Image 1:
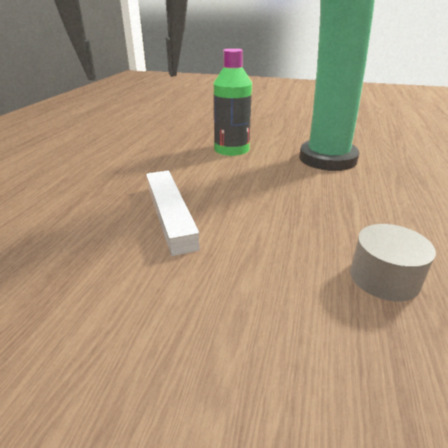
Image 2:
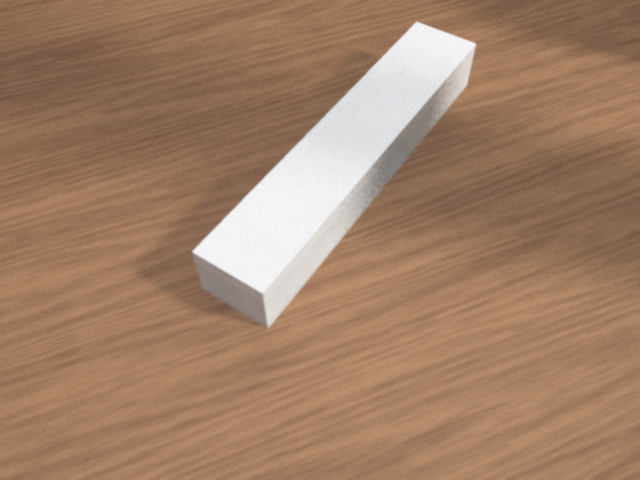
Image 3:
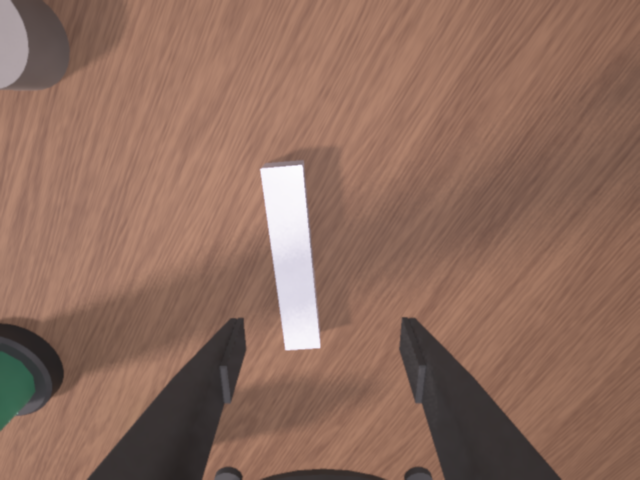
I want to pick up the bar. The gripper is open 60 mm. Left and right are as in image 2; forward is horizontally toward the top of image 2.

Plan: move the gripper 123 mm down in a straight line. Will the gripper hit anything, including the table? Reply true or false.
false
